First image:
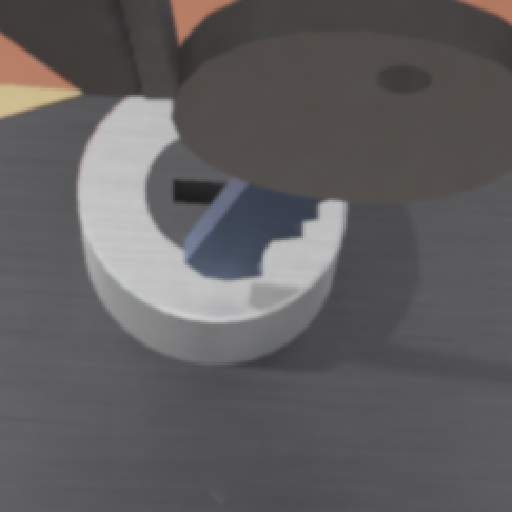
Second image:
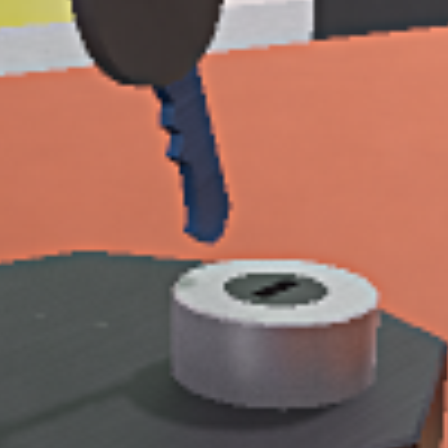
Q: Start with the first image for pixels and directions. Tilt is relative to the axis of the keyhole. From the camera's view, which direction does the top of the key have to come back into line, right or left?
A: Left
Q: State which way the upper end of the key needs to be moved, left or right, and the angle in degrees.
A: Left, 15 degrees
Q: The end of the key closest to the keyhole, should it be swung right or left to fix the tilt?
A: It should be swung right.
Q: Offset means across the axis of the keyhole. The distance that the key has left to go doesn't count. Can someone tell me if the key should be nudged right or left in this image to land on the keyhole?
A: It should be nudged left.
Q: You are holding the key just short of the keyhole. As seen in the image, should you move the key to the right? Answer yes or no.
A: No
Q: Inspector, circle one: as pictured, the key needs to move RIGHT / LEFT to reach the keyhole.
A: Left
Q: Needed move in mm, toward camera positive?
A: -11 mm
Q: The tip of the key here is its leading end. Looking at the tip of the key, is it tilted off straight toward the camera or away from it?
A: Away
